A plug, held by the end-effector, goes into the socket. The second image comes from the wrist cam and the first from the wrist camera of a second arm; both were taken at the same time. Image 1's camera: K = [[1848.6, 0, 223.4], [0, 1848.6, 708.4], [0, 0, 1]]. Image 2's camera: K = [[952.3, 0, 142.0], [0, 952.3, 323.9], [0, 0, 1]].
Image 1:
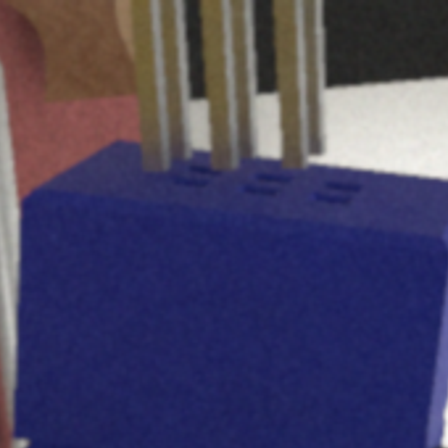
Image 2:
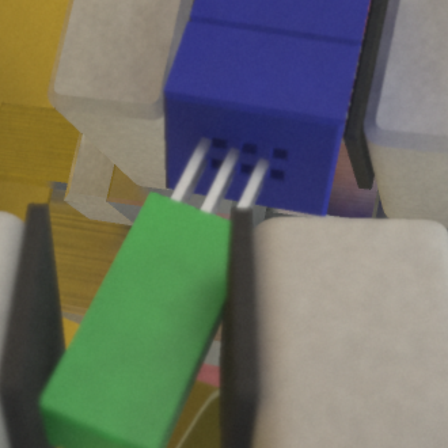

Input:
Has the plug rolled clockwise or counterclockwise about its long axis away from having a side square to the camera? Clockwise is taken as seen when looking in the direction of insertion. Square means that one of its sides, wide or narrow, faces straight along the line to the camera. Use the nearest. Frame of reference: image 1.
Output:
clockwise

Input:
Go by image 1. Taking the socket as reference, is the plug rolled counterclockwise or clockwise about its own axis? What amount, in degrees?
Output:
6 degrees clockwise

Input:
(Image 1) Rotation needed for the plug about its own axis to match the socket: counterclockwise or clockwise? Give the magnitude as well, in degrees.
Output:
6 degrees counterclockwise

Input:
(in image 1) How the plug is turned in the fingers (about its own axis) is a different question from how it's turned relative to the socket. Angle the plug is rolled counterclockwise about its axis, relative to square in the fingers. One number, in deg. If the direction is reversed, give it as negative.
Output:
-5
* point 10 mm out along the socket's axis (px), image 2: (222, 254)
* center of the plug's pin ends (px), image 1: (235, 162)
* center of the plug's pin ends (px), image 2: (232, 161)

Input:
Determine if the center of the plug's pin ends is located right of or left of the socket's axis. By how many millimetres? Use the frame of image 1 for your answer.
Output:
1.1 mm left

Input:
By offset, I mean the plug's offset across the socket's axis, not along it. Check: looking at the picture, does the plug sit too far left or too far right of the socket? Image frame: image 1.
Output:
Too far left
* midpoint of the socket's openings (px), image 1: (265, 183)

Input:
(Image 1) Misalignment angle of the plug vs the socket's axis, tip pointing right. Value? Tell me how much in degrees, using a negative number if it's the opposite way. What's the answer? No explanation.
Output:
8
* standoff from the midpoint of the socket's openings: 0.6 mm
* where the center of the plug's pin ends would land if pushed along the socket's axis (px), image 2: (234, 156)
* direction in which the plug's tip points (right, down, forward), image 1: [0.06, 0.91, 0.42]
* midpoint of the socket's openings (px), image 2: (247, 160)

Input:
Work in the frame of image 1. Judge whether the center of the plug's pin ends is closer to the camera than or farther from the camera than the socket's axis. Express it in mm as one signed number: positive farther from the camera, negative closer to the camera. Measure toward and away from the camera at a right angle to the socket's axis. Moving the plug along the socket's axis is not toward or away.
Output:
0.3
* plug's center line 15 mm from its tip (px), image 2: (164, 302)
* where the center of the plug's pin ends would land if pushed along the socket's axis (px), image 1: (234, 179)
